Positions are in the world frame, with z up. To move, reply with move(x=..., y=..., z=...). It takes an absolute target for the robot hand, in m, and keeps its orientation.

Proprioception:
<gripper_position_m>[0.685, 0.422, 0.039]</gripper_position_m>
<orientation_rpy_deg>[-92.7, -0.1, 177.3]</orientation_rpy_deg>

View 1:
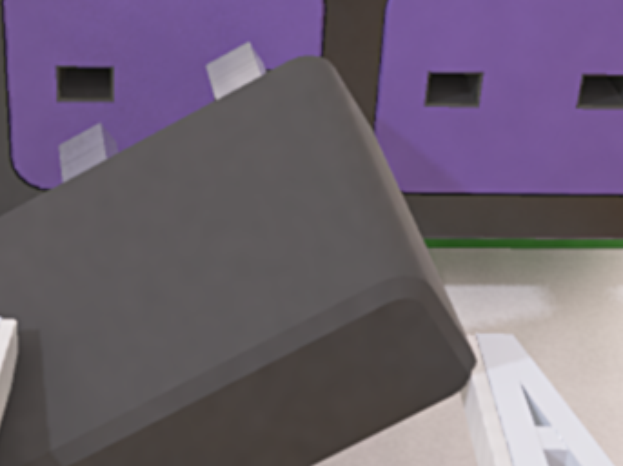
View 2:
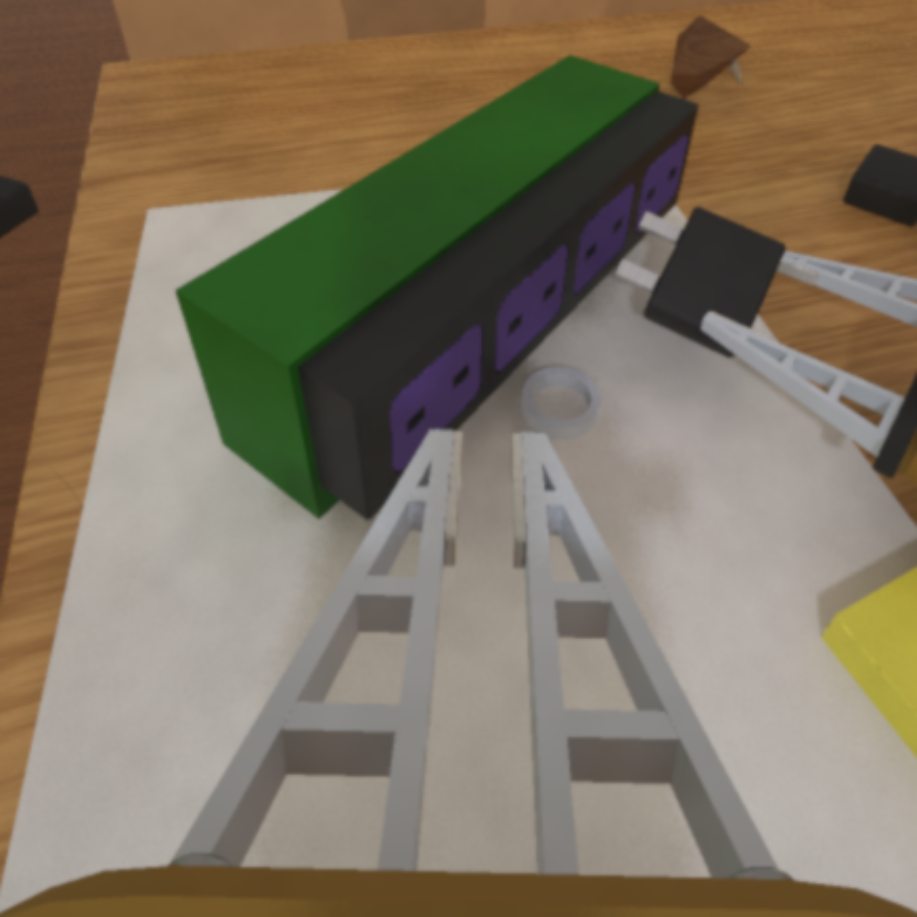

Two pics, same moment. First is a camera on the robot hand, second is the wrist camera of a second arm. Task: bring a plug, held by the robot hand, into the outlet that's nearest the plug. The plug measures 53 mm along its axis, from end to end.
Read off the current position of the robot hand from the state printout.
[0.685, 0.422, 0.039]
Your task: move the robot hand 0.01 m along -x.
move(x=0.675, y=0.422, z=0.039)
